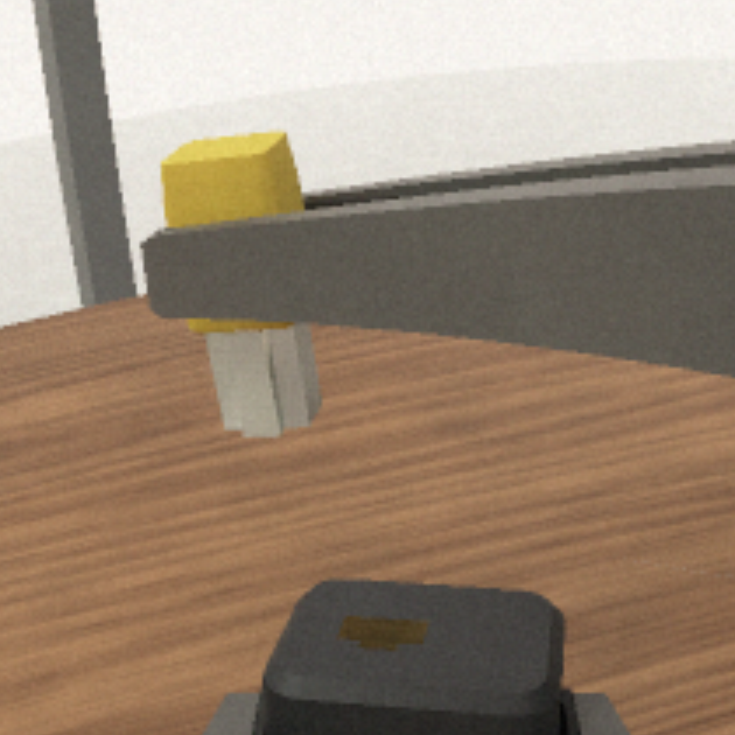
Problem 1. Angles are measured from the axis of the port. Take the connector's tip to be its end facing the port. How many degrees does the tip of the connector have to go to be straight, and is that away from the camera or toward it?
9°, toward the camera

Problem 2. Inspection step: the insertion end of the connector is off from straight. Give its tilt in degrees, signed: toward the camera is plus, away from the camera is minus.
-9°

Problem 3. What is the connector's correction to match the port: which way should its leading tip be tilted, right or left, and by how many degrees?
Left, 7 degrees

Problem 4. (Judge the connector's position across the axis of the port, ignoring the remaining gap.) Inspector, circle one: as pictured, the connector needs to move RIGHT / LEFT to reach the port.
Right

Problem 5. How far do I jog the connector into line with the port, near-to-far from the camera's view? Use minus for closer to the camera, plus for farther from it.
-3.1 mm

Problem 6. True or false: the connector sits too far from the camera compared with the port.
True

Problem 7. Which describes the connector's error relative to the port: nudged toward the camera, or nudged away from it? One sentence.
It's nudged away from the camera.
